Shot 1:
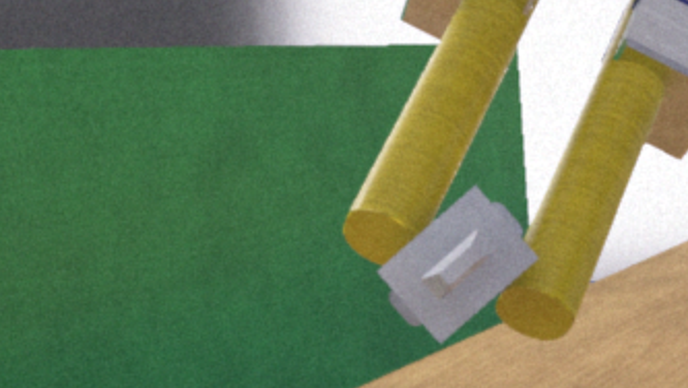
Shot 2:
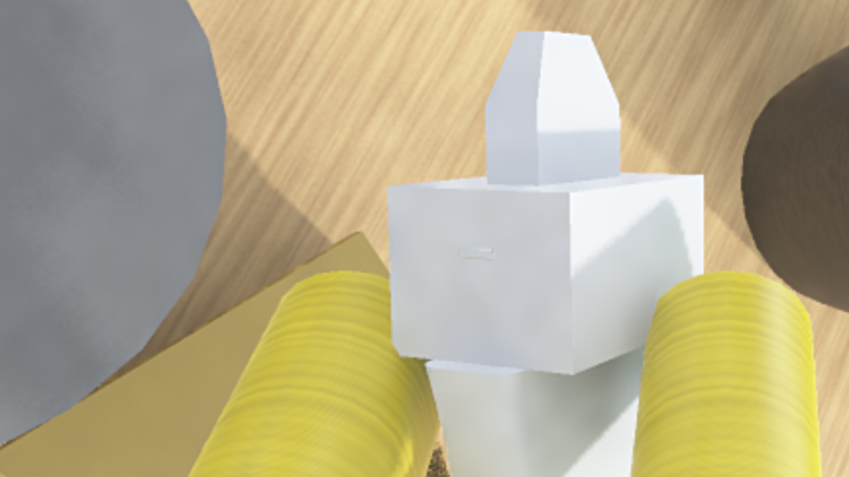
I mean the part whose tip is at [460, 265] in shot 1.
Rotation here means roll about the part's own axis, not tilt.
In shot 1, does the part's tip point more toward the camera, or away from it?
Toward
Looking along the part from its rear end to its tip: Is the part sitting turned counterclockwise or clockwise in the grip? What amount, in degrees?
Counterclockwise, 23°
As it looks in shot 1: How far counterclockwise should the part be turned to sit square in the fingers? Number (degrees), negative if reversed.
+23
